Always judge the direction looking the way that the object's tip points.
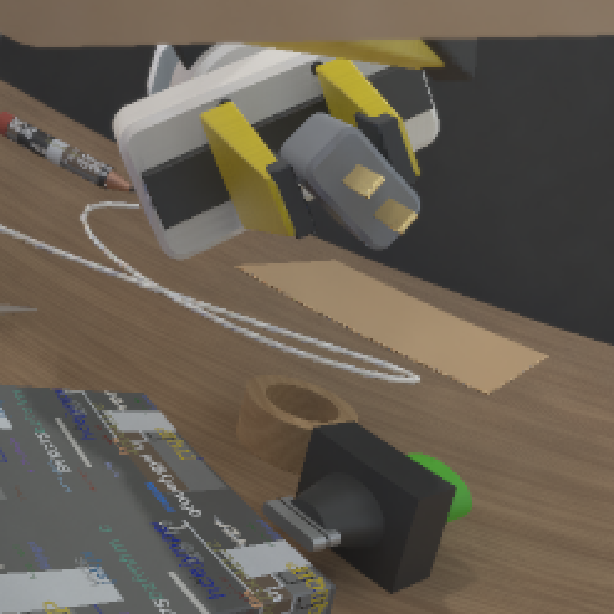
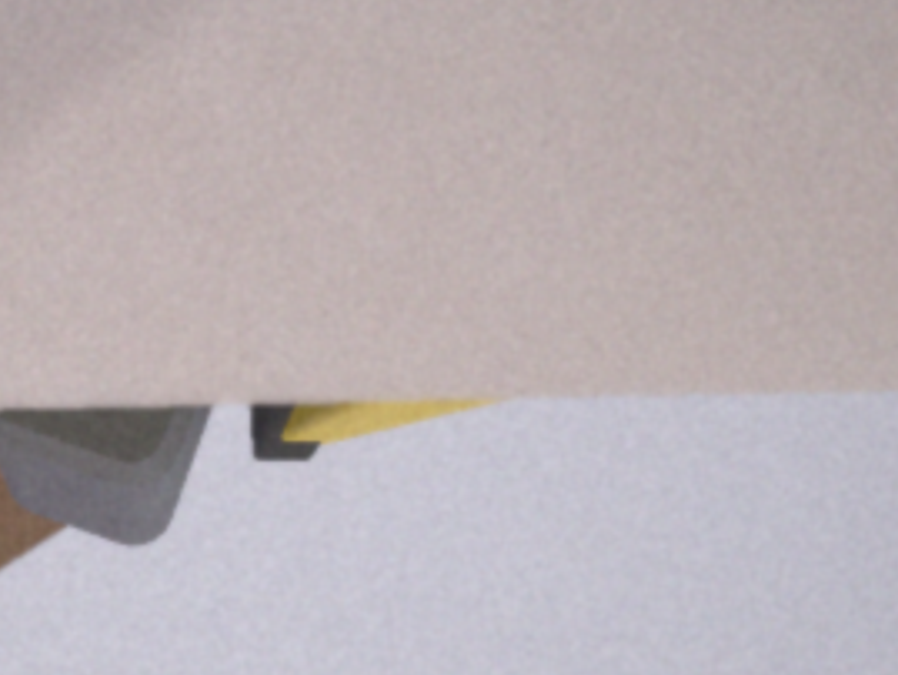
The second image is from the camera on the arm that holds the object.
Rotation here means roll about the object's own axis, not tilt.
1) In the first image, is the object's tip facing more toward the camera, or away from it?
Toward

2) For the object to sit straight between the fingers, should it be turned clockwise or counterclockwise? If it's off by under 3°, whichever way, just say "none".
Counterclockwise

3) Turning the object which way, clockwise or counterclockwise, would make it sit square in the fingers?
Counterclockwise
